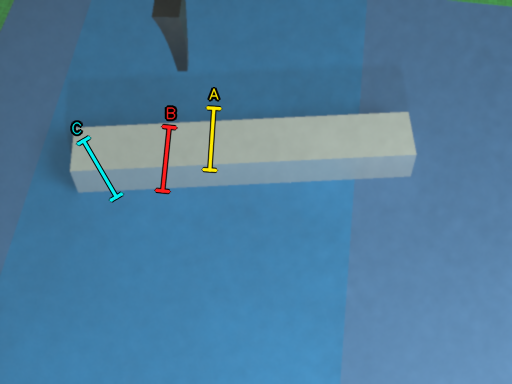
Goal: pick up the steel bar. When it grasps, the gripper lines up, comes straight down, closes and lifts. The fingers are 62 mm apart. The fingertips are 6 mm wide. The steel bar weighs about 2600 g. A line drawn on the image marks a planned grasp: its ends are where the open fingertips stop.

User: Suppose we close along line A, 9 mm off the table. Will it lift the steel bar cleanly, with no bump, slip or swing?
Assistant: No.
